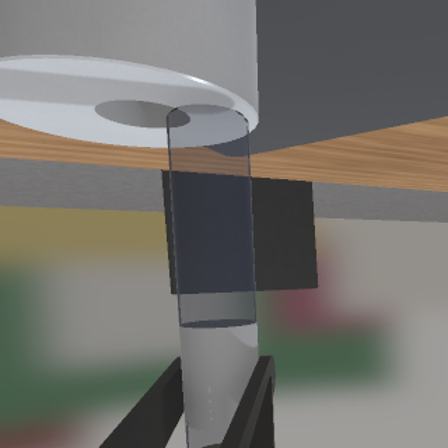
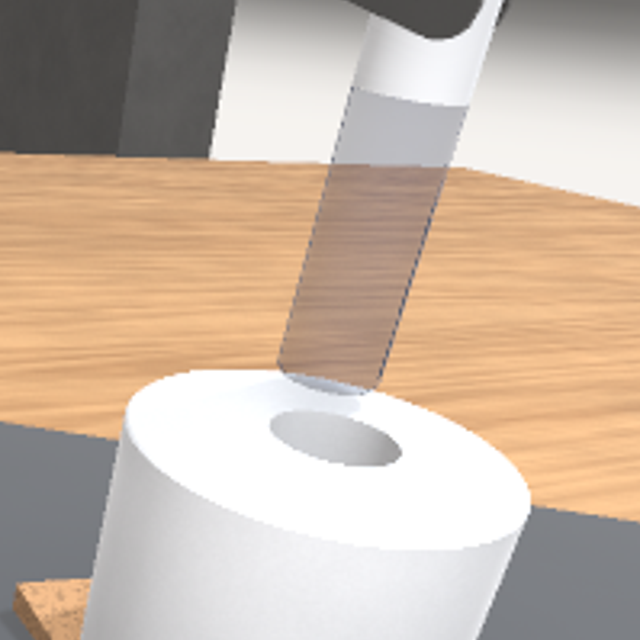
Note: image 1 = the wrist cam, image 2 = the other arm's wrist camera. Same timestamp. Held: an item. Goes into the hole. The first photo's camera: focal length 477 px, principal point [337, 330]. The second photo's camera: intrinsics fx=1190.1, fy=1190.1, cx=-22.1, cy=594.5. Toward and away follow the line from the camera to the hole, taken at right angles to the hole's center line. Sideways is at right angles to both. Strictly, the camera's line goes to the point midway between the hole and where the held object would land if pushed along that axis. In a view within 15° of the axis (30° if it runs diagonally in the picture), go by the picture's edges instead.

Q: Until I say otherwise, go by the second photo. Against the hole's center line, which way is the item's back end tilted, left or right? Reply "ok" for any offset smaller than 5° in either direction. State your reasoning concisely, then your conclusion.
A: Leading end at [326, 377]
50 mm back along its center line: [417, 69]
If it were straight, that would be at [415, 69]
The difference has a component of 1.1 px right
At about 6.77 px/mm, that's 1.1 / 6.77 = 0.2 mm
Its back end leans asin(0.2 / 50) = 0° that way
Answer: ok

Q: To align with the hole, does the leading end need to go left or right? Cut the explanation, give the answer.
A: right

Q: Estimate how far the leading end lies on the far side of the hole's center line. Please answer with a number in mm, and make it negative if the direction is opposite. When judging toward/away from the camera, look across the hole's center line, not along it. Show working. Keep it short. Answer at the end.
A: The second photo: leading end at [326, 377], hole at [335, 437]
The first photo: leading end at [207, 116], hole at [144, 115]
Let g be the gap along the axis, d the offset away from the second photo's camera, and s the offset to the right in the second photo
s ≈ -4.2 mm
In the second photo it looks 9.6 mm out along the axis: 0.93 g + 0.36 d = 9.6
In the first photo it looks 13.2 mm across the axis (right is positive): 0.82 d + 0.58 s = 13.2
Solving: g = 2.9 mm, d = 19.1 mm
Answer: 19.1

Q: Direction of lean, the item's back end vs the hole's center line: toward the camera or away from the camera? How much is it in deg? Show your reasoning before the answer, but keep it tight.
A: If it were straight, the item would be seen about 71° from end-on
It's seen about 72° from end-on
Its back end leans 72 - 71 = 1° away from the camera, so its leading end points toward the camera
Answer: away, 1°
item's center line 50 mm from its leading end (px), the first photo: [219, 338]
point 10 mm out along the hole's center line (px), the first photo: [146, 158]
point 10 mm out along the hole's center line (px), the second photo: [352, 379]
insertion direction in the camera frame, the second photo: [-0.12, 0.84, 0.53]
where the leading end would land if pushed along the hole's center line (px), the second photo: [321, 392]
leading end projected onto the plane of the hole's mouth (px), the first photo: [207, 102]
